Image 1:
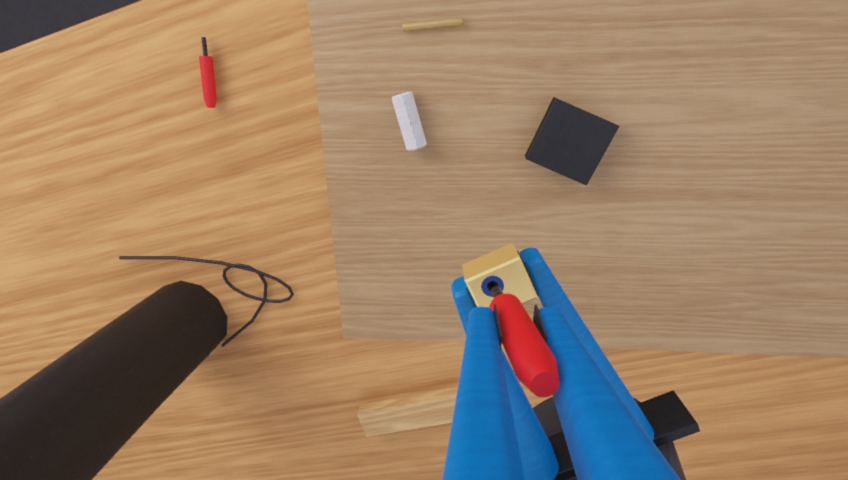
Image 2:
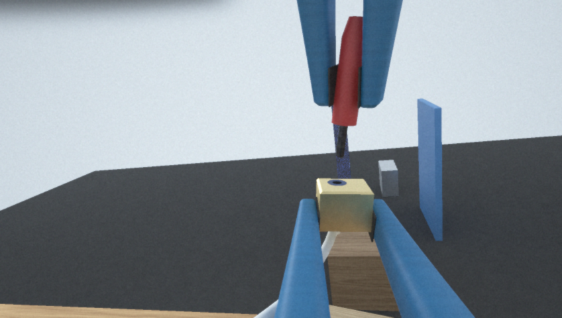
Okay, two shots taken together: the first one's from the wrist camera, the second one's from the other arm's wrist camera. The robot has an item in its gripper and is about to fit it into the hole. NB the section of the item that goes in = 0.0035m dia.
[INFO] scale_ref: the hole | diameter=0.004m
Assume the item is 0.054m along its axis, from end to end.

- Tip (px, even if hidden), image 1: (495, 290)
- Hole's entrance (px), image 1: (492, 286)
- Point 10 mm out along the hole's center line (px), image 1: (496, 297)
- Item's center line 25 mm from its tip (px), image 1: (514, 325)
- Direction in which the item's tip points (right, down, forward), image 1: [-0.06, -0.29, 0.95]
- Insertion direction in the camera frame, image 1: [0.02, -0.29, 0.96]
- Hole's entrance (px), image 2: (337, 182)
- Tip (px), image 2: (339, 156)
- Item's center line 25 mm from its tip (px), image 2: (347, 96)
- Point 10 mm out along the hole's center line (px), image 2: (338, 159)
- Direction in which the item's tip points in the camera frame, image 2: [-0.07, 0.95, 0.30]
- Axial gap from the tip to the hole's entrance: 11 mm
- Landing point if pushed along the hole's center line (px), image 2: (338, 180)
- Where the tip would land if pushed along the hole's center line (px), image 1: (492, 278)

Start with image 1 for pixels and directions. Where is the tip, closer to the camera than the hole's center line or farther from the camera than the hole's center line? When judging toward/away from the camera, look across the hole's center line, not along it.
Closer

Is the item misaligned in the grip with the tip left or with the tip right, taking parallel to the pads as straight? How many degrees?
5 degrees left

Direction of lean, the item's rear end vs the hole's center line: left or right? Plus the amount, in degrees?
4 degrees right

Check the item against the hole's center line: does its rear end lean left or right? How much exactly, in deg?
4 degrees right

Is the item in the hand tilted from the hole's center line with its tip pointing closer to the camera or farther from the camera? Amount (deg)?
2 degrees closer

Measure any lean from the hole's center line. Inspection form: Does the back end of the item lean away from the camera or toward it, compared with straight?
The back end leans 2° away from the camera.
